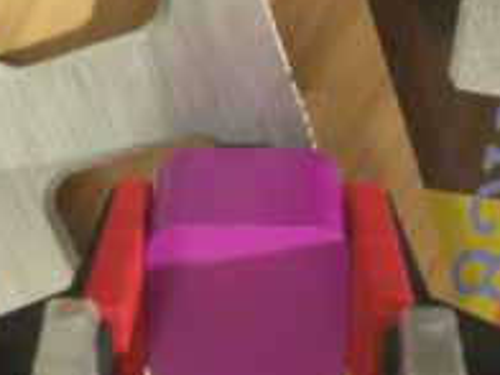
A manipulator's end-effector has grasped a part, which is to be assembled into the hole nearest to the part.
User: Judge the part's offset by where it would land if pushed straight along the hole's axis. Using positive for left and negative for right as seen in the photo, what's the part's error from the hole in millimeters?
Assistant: -16.5 mm

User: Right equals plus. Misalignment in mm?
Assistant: 16.5 mm

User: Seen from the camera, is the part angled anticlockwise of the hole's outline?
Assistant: No

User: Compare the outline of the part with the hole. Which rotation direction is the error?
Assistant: Clockwise

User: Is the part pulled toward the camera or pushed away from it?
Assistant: pulled

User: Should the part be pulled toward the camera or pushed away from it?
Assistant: pushed
